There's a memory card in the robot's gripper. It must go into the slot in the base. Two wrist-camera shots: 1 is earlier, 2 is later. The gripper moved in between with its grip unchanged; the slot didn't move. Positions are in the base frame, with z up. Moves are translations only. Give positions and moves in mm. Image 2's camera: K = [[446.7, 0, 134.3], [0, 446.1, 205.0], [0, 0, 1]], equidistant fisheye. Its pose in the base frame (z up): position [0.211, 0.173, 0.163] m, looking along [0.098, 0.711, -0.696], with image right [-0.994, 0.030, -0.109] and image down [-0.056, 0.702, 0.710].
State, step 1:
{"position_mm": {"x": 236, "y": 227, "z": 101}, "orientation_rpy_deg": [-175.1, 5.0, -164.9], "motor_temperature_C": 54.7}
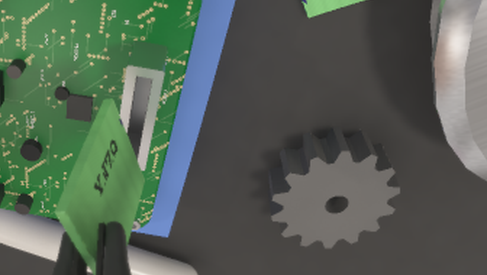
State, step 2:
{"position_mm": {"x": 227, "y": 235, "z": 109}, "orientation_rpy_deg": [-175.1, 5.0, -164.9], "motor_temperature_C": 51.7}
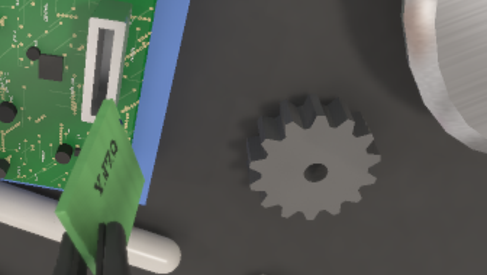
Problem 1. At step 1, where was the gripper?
{"x": 236, "y": 227, "z": 101}
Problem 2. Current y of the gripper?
235 mm
